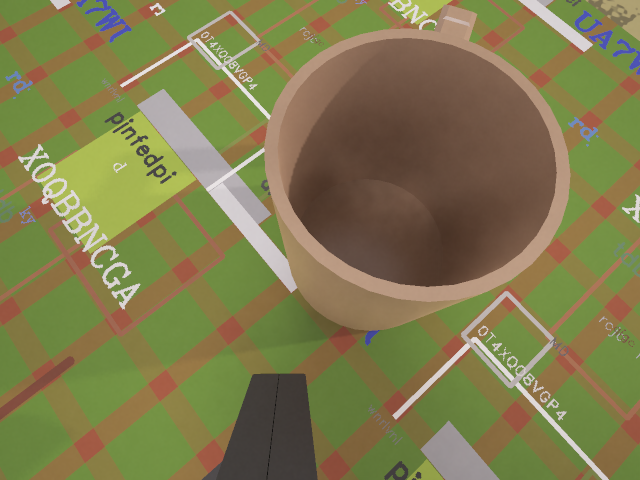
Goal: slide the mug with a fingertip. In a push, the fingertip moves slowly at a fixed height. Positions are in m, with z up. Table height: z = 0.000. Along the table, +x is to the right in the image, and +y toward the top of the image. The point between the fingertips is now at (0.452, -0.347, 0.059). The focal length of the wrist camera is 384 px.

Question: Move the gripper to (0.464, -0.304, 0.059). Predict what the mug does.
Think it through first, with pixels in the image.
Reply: The push goes from (280, 387) to (319, 252).
In the image, it goes mostly up.
The center of mass is at (386, 207). Projected to the push's height, it's at (395, 188).
The push's line passes left of the center of mass.
Pushing up, left of the center of mass, turns it clockwise.
Answer: It slides, and turns clockwise by about 5° (seen from above).
